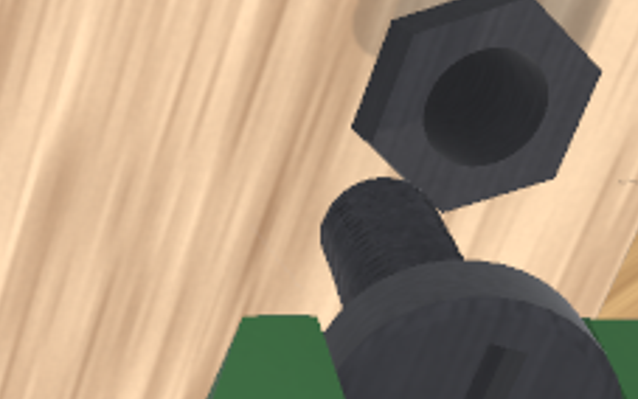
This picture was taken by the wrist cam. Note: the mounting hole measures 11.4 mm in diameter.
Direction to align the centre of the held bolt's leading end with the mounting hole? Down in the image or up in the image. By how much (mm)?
8.0 mm up
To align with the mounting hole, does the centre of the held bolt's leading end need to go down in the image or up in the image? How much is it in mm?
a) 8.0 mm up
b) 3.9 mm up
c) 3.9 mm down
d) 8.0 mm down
a
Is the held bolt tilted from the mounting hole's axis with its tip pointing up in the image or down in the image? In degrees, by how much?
1° down
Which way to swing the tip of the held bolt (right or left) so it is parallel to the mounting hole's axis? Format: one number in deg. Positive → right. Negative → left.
-12
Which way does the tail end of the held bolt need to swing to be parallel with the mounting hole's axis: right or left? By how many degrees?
12° right
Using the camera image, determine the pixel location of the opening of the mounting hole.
(485, 108)
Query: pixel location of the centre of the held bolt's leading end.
(378, 228)
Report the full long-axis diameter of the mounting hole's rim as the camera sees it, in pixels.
135
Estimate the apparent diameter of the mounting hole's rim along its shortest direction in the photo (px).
108
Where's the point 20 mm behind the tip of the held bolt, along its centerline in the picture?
(412, 306)
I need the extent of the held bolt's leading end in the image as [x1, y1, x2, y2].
[321, 176, 435, 277]
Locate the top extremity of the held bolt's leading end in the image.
(388, 176)
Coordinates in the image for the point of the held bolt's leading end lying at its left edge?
(321, 224)
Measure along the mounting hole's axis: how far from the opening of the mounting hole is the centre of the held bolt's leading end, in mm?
11.3 mm
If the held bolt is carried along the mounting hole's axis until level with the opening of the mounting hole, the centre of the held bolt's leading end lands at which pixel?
(336, 188)
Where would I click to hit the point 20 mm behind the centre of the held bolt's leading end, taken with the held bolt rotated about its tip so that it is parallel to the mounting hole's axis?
(466, 312)
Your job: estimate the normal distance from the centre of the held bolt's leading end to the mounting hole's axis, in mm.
14.7
